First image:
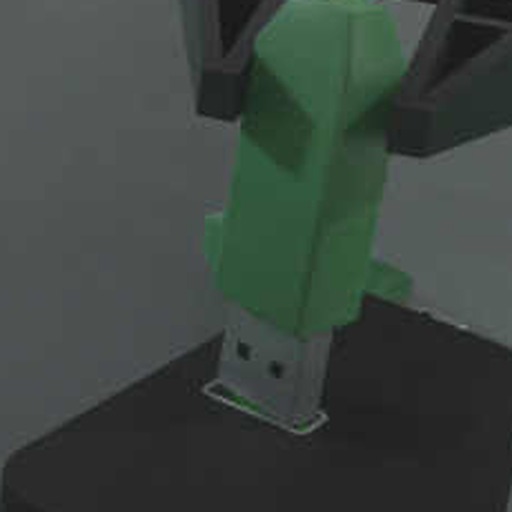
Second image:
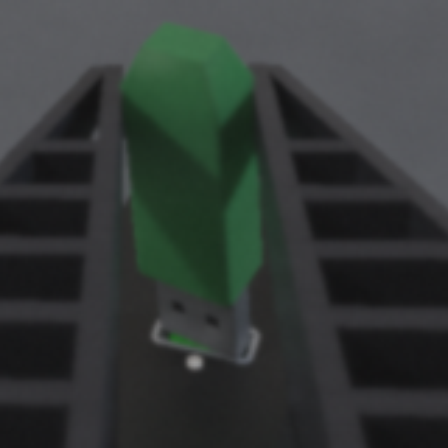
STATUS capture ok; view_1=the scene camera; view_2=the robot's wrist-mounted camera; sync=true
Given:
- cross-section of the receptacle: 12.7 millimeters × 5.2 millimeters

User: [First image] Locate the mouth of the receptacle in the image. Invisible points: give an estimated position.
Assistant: (264, 403)

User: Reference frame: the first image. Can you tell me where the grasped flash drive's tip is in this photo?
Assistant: (264, 401)

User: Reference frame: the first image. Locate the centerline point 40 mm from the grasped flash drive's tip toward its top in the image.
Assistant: (328, 70)

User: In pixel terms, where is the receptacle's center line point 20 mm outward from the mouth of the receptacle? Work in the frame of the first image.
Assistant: (288, 245)

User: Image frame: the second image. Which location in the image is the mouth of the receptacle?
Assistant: (205, 335)

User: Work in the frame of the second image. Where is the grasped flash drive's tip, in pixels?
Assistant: (205, 334)

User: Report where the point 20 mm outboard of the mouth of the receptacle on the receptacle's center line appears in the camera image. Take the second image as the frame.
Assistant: (200, 217)

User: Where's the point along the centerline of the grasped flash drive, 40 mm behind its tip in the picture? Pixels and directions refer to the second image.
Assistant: (187, 95)

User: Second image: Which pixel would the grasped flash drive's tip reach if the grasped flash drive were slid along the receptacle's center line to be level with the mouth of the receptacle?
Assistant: (205, 335)

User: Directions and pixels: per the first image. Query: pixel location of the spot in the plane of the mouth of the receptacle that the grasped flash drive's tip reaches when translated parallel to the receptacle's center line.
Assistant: (264, 403)

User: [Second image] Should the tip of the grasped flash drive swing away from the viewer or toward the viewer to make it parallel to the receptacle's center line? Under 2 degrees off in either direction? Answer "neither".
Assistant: toward

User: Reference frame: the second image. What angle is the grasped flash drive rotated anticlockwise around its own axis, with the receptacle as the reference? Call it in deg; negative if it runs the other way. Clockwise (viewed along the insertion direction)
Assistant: -12.8

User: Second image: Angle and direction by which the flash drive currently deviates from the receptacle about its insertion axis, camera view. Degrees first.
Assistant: 12.8° clockwise

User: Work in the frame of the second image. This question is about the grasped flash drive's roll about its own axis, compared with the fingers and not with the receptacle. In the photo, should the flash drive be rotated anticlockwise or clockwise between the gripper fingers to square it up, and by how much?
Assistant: It should be rotated 30.5° anticlockwise between the fingers.

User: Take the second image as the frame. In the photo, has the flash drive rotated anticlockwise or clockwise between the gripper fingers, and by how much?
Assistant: It has rotated 30.5° clockwise between the fingers.

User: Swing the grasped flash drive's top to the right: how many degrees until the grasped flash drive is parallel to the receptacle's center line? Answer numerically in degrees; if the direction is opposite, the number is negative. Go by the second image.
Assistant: +1.5
